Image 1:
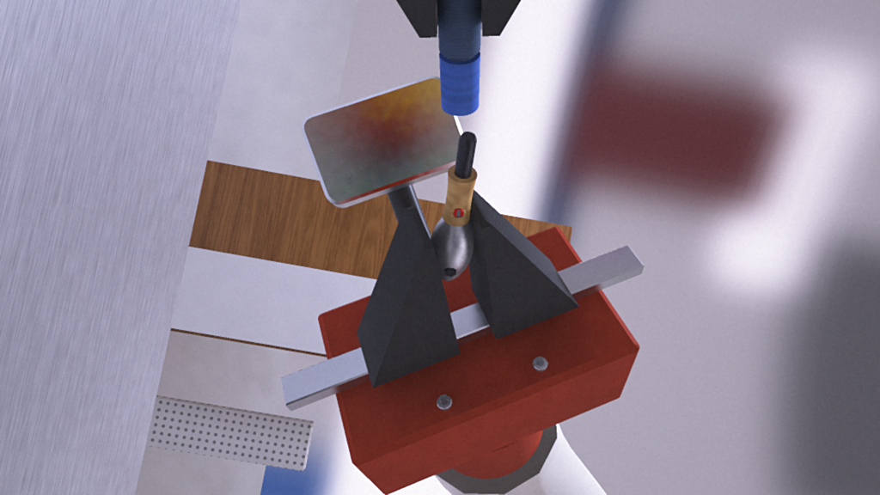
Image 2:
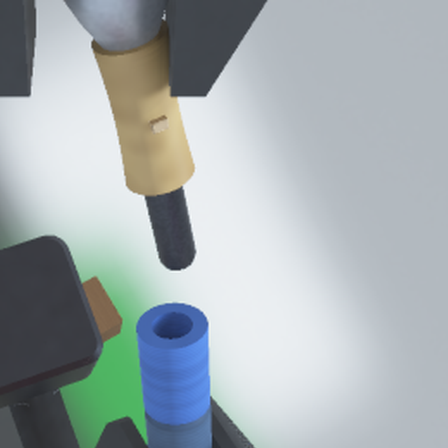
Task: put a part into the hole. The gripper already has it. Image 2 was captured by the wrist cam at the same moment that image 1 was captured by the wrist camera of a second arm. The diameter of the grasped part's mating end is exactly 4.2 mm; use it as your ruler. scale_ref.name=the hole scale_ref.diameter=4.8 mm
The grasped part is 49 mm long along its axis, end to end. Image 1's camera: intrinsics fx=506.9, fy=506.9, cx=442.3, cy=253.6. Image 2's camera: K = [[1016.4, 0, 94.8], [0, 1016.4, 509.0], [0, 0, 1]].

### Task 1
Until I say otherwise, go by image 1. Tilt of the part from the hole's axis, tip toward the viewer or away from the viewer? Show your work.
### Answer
Tip at (468, 135)
30 mm back along its center line: (454, 228)
If it were straight, that would be at (467, 224)
The difference has a component of 4.6 px toward the viewer
At about 2.71 px/mm, that's 4.6 / 2.71 = 1.7 mm
Its back end leans asin(1.7 / 30) = 3° that way, so its tip points away from the viewer
So: away
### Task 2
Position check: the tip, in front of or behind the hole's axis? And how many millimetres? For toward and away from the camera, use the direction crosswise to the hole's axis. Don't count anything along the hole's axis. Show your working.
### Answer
Image 1: tip at (468, 135), hole at (460, 104)
Image 2: tip at (179, 261), hole at (172, 325)
Let g be the gap along the axis, d the offset away from image 1's camera, and s the offset to the right in image 1
s ≈ 1.9 mm
In image 1 it looks 6.8 mm out along the axis: 0.82 g - 0.57 d + 0.01 s = 6.8
In image 2 it looks 1.2 mm across the axis (right is positive): 0.37 d + 0.93 s = 1.2
Solving: g = 7.2 mm, d = -1.5 mm
So: 1.5 mm in front
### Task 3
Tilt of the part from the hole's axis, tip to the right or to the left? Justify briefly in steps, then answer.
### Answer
Tip at (468, 135)
30 mm back along its center line: (454, 228)
If it were straight, that would be at (467, 224)
The difference has a component of 13.4 px to the left
At about 3.66 px/mm, that's 13.4 / 3.66 = 3.7 mm
Its back end leans asin(3.7 / 30) = 7° that way, so its tip points to the right
So: right
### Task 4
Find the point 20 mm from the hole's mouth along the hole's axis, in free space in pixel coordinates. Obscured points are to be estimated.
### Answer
(460, 173)
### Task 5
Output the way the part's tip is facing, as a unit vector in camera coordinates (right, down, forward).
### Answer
[0.09, -0.67, -0.74]
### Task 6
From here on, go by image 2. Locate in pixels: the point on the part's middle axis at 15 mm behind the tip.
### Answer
(152, 139)
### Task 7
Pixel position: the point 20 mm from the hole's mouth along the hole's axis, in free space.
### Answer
(162, 169)
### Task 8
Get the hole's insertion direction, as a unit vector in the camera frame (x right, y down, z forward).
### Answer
[0.11, 0.65, 0.76]
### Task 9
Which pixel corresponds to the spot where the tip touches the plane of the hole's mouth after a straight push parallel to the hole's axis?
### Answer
(181, 313)
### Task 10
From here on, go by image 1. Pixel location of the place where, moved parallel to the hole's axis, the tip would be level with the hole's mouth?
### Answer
(468, 108)
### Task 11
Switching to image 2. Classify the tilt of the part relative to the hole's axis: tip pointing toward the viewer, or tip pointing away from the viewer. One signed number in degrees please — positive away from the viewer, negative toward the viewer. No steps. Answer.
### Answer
0
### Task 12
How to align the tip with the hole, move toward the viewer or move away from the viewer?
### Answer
toward
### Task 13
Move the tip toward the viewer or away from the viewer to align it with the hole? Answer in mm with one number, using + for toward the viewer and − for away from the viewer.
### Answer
+2.1
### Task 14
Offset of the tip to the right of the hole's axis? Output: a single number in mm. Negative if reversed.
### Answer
+1.2
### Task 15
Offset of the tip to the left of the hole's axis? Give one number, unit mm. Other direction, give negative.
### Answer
-1.2
